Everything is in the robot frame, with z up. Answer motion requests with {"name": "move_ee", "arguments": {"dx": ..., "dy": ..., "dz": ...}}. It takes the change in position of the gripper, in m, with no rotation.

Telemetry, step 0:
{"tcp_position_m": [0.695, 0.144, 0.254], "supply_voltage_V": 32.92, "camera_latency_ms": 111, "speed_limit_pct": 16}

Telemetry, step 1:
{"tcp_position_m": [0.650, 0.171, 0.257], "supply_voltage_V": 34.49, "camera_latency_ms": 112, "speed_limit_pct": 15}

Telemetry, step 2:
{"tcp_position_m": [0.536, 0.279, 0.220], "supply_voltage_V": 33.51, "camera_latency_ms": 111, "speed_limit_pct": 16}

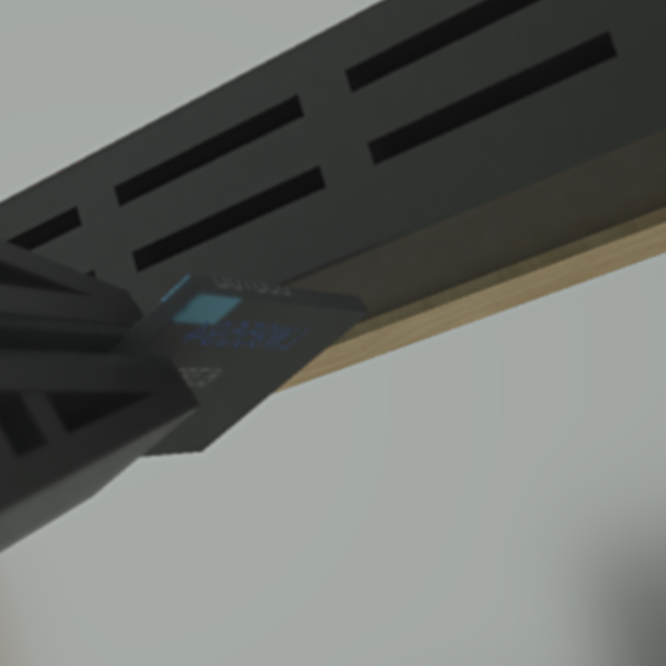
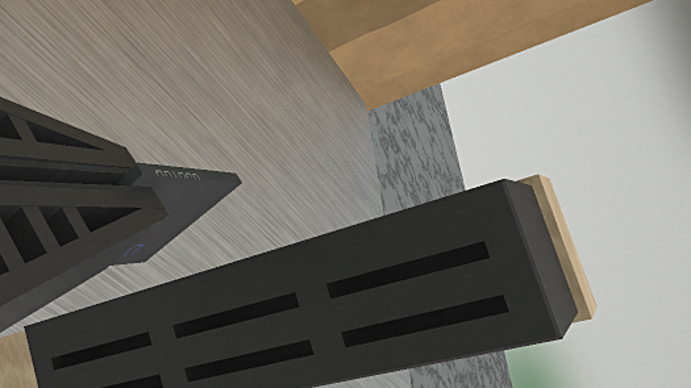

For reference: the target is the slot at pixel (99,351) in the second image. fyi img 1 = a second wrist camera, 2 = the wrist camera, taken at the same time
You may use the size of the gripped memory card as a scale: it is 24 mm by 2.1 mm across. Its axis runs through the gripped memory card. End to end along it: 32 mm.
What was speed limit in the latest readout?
16%
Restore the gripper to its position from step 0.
{"name": "move_ee", "arguments": {"dx": 0.159, "dy": -0.135, "dz": 0.034}}
